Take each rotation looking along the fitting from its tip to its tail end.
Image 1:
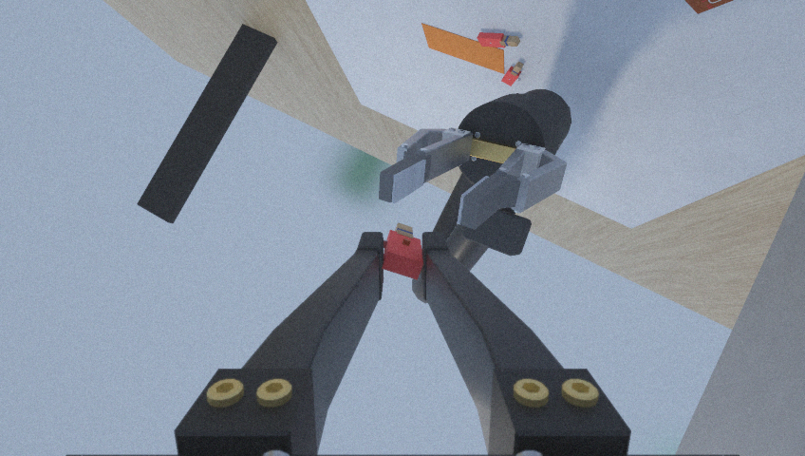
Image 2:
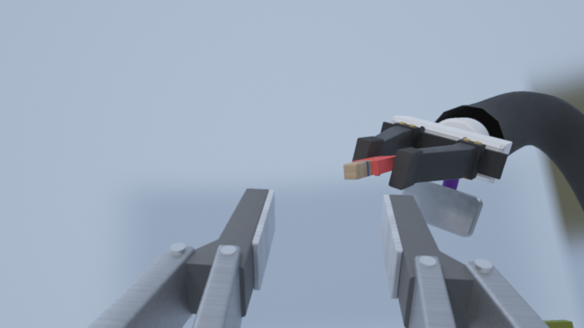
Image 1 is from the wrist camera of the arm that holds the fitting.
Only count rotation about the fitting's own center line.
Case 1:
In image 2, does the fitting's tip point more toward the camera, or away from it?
Toward
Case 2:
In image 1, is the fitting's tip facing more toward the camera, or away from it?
Away
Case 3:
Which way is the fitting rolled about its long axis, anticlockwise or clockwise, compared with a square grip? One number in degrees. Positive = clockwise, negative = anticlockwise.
-18.9
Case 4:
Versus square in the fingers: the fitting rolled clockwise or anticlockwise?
Anticlockwise
